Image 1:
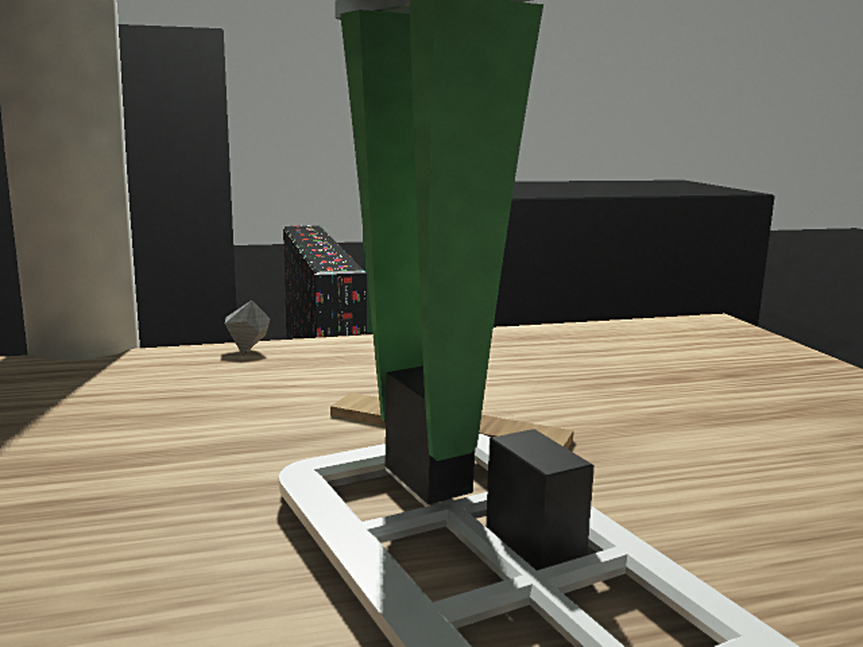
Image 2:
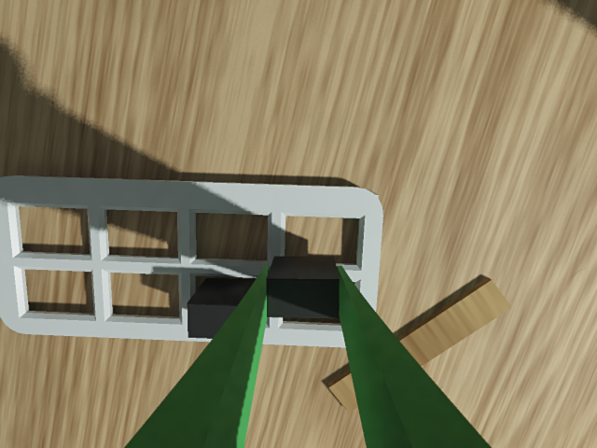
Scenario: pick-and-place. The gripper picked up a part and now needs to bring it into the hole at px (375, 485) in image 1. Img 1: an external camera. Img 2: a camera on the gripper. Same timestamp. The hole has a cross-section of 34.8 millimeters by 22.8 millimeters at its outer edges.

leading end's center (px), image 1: (427, 480)
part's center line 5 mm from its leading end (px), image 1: (428, 465)
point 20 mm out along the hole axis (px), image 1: (375, 426)
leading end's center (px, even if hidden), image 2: (304, 272)
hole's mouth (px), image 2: (321, 241)
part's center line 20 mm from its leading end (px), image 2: (303, 287)
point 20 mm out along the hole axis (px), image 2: (324, 252)
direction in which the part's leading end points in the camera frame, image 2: [0.05, -0.17, 0.98]
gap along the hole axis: 2 mm
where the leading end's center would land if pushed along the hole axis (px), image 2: (304, 270)
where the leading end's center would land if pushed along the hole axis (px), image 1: (427, 486)

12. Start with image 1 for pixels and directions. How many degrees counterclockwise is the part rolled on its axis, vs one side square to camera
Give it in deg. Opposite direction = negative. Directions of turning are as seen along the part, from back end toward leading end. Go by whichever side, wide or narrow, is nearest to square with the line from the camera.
+30.9

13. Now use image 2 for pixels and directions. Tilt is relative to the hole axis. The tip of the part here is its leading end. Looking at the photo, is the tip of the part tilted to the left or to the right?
To the right.
